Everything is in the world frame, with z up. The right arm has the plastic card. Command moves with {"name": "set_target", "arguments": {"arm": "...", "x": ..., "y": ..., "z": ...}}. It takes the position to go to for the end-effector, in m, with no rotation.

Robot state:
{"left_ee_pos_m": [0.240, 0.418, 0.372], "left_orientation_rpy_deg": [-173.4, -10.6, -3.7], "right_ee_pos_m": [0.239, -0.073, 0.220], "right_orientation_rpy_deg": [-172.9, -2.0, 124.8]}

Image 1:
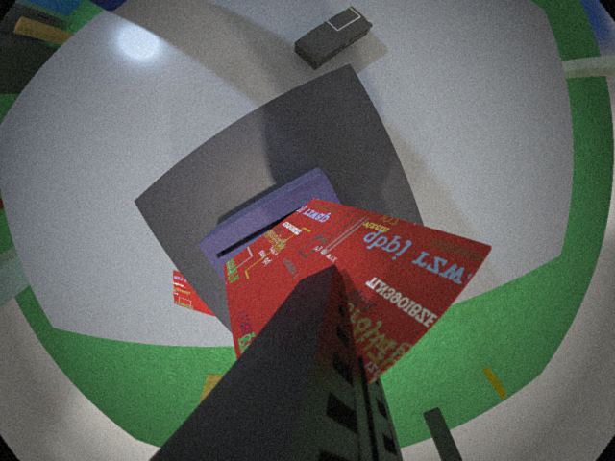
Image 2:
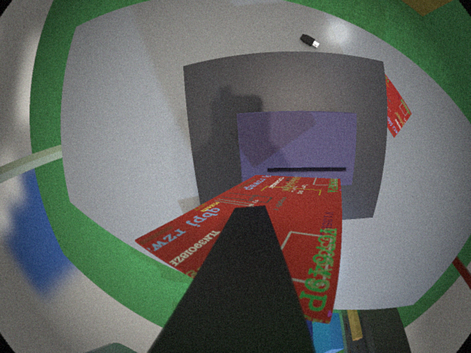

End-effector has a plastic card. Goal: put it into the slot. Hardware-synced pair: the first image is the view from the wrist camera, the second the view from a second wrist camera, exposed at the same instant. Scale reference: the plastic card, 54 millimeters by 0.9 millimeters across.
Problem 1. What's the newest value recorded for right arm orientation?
[-172.9, -2.0, 124.8]
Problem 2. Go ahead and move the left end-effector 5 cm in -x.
{"name": "set_target", "arguments": {"arm": "left", "x": 0.190, "y": 0.418, "z": 0.372}}
